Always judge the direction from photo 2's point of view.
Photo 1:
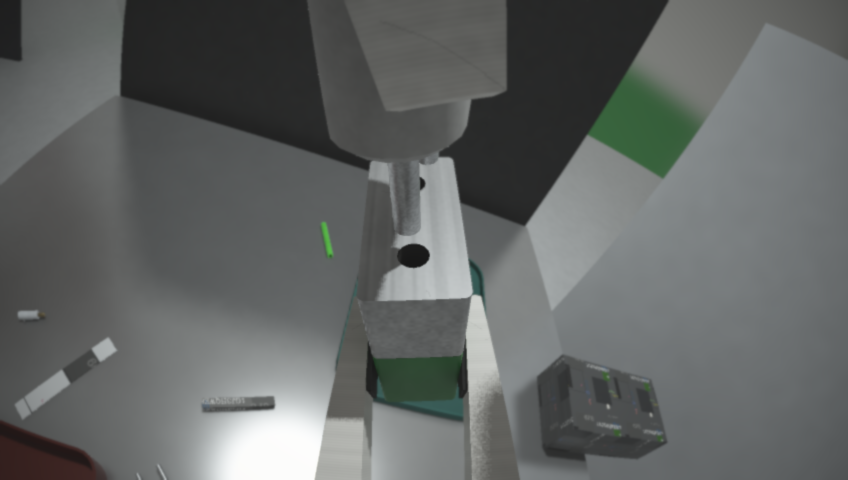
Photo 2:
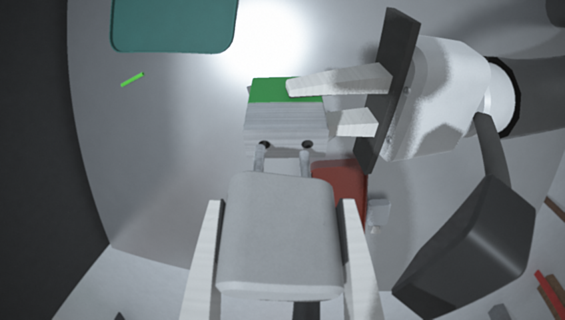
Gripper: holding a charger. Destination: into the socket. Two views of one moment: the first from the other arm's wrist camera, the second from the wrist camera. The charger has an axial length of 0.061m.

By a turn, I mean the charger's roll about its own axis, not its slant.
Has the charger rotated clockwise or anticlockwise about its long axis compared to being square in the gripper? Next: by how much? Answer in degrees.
Clockwise, 12°
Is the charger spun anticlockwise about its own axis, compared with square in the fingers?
No
